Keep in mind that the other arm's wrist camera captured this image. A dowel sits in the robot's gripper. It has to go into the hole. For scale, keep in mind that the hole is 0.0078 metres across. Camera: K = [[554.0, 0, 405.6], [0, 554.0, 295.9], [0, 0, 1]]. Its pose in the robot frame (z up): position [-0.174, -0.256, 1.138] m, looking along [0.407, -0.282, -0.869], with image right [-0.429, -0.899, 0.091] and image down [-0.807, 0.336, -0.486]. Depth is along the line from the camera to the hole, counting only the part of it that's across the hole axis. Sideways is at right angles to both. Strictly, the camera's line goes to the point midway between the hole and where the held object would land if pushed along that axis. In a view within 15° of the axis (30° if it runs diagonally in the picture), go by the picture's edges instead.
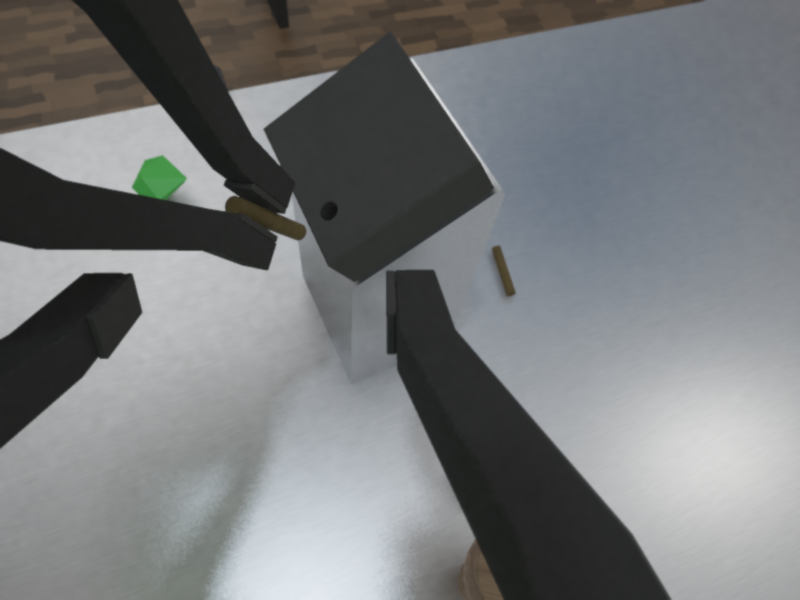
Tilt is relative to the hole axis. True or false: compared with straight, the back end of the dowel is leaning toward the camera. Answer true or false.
true

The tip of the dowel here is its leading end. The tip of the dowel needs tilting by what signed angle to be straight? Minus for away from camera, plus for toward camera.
+5°

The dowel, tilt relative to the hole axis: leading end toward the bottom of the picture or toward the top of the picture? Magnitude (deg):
up, 6°

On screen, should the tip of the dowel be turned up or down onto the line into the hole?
down

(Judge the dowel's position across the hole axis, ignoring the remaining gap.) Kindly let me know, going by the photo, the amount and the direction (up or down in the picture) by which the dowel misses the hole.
Down, 13.1 mm

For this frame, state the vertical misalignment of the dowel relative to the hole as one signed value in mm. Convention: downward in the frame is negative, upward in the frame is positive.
-13.1 mm

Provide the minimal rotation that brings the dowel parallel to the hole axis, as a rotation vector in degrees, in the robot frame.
[4, 6, -4]

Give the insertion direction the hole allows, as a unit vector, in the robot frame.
[0.00, -0.50, -0.86]

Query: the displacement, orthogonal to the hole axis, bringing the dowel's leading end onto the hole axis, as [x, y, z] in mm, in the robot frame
[8.6, -9.1, 5.3]

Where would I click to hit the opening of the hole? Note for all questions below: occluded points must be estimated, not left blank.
(328, 210)

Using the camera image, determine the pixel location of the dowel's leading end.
(299, 232)

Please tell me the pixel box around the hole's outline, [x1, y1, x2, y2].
[319, 201, 336, 220]

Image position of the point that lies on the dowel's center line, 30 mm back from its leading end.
(247, 211)

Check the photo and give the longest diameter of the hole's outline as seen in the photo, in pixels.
20 px

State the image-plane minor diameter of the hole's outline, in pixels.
16 px

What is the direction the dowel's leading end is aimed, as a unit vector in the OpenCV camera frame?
[0.37, 0.11, 0.92]

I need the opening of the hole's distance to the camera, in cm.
22.2 cm

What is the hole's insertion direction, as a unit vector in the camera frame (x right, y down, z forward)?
[0.37, 0.25, 0.89]

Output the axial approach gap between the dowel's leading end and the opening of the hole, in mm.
11.4 mm

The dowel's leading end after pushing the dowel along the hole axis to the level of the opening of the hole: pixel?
(314, 242)
